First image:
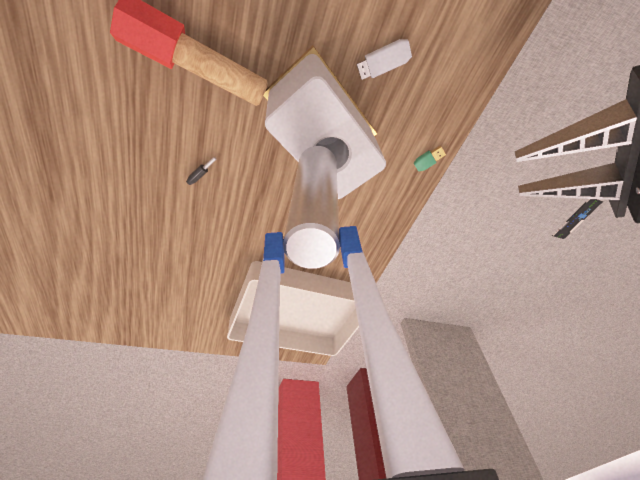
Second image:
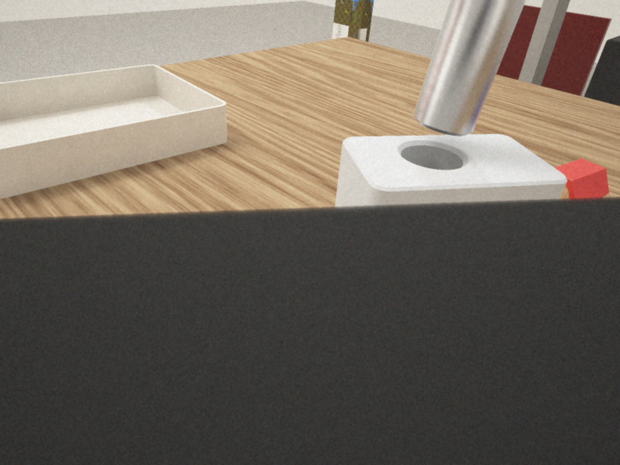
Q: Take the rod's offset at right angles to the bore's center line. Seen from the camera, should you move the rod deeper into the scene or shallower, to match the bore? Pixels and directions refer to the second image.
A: Shallower
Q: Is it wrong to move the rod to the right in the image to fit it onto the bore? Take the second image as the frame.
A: Yes
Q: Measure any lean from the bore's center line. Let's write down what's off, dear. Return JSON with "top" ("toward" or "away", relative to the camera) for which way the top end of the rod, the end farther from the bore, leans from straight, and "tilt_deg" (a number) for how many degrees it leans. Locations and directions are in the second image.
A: {"top": "away", "tilt_deg": 4.7}
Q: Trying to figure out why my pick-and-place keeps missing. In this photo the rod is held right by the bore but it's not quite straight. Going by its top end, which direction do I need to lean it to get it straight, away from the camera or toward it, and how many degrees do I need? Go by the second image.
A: Toward the camera, 4.7°
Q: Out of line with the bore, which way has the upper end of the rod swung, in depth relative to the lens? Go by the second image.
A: Away from the lens
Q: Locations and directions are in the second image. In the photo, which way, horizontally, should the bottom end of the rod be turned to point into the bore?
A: Right
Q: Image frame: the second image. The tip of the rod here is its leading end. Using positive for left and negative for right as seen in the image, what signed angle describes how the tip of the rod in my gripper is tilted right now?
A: 6.5°
